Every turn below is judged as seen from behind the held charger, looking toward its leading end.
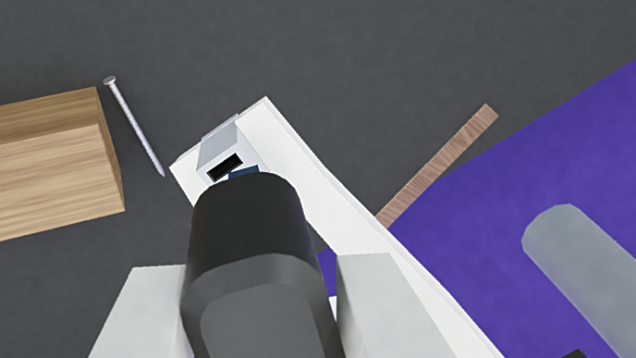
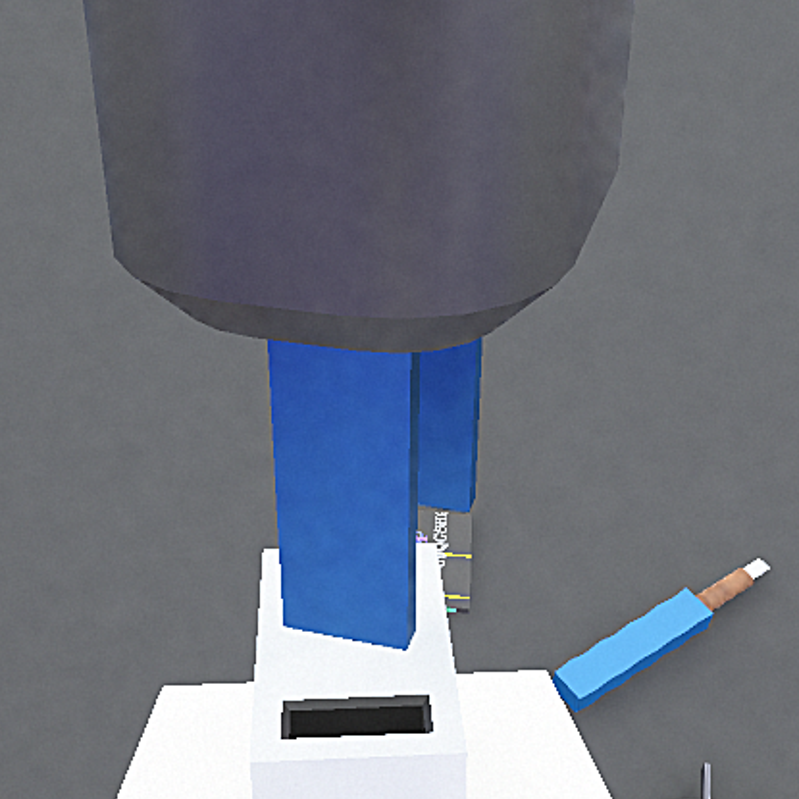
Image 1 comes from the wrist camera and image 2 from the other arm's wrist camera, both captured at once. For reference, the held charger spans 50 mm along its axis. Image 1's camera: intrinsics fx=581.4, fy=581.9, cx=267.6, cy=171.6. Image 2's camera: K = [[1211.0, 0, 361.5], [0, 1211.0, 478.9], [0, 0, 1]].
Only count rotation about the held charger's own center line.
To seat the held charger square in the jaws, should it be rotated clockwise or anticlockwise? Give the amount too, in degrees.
13° clockwise
